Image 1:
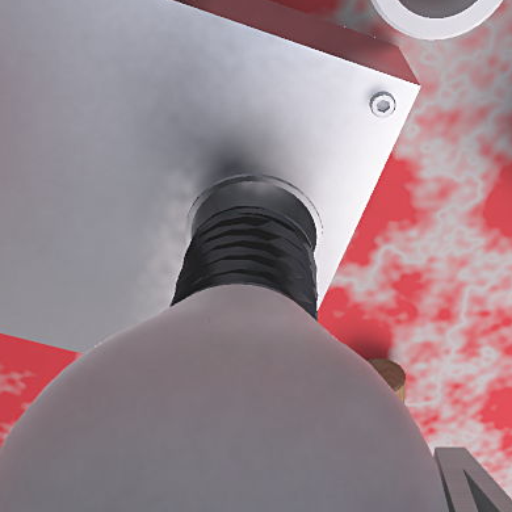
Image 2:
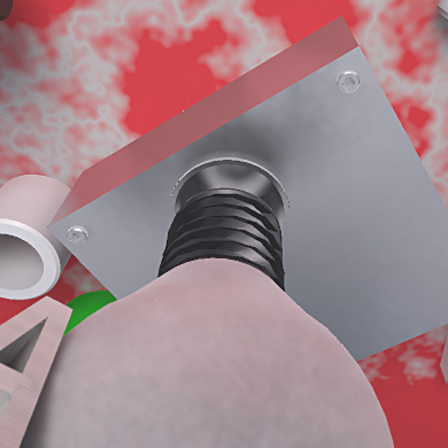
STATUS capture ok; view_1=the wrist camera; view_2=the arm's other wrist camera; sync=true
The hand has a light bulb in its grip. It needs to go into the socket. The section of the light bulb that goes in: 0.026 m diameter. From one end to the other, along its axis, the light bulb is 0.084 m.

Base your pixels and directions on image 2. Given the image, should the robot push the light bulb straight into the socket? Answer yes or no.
Yes. It's lined up and straight, so slide it straight in.
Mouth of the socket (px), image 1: x=253, y=237
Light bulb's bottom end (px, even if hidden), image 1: x=251, y=258
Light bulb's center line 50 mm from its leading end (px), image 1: x=225, y=480
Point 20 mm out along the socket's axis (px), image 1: x=247, y=295
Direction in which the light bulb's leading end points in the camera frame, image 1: [0.00, -0.47, 0.88]
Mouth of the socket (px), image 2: x=229, y=212
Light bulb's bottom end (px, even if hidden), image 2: x=226, y=233
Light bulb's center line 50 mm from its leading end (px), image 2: x=203, y=429
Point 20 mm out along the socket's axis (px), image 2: x=223, y=264
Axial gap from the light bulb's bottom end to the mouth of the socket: 0.0083 m
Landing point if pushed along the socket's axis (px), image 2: x=228, y=213
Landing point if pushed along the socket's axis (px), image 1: x=254, y=236
